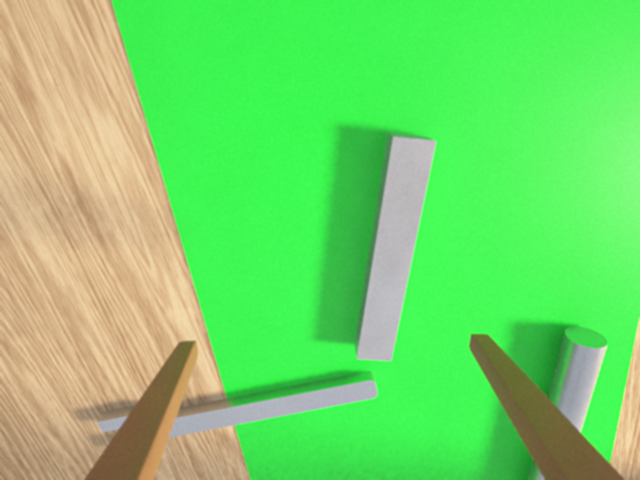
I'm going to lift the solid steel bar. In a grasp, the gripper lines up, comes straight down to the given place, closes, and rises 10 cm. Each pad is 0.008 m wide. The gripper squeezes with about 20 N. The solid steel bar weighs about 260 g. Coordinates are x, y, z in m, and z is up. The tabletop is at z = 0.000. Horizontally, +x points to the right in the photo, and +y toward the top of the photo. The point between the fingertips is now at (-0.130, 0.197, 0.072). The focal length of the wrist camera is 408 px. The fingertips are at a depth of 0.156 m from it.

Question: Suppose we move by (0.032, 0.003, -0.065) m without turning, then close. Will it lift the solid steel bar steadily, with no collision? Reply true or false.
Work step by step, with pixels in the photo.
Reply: Open fingertips: (288, 263) and (484, 259)
Their height above the table: 0.007 m
Way in: clear.
The fingers overlap it by 0.006 m from their tips.
Width at the pads: 0.020 m
Once gripped, the pads press on it about 5° from head-on.
Weight: about 260 g
Center of mass: (389, 256), 0.003 m horizontally from the middle of where it's gripped
The pads can hold that.
Answer: true

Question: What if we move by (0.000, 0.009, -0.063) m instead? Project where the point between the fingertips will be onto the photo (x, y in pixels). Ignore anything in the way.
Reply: (326, 253)

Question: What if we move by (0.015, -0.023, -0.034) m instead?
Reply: (360, 338)

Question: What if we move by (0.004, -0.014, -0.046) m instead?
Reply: (336, 310)
